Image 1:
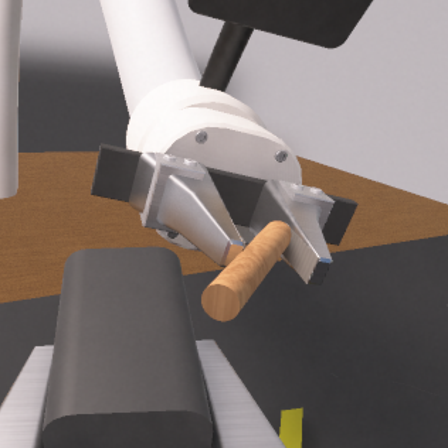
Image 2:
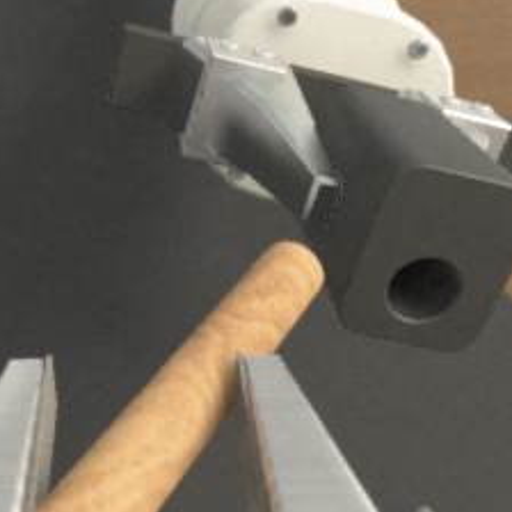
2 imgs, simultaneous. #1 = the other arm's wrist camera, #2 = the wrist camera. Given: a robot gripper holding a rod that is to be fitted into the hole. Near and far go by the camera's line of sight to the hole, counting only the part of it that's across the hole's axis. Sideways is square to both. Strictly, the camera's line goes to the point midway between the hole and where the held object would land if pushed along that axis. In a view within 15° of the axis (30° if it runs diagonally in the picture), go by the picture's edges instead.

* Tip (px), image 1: (220, 302)
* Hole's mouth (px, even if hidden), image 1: (124, 319)
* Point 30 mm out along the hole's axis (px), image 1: (122, 249)
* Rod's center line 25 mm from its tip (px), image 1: (249, 268)
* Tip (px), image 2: (292, 270)
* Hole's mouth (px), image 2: (423, 291)
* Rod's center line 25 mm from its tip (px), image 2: (218, 362)
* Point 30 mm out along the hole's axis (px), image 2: (501, 410)
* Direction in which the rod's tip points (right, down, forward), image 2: [0.53, -0.42, 0.73]
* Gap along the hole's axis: 4.0 mm
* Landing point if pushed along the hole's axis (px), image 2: (287, 257)
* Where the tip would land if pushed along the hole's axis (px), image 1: (223, 313)
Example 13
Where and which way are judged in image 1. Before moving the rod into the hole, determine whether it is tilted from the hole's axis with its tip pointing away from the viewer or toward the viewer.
Toward
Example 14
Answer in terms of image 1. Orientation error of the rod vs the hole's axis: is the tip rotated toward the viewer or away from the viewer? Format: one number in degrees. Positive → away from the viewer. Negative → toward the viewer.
-19
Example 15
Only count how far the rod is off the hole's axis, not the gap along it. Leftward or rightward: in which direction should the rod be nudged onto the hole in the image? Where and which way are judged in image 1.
Leftward
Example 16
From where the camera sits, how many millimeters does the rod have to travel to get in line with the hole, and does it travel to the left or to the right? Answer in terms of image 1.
23.6 mm, to the left
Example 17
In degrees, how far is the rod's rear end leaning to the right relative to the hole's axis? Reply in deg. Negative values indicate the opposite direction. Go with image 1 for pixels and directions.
28
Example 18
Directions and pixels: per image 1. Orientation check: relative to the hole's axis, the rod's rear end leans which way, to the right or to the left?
Right
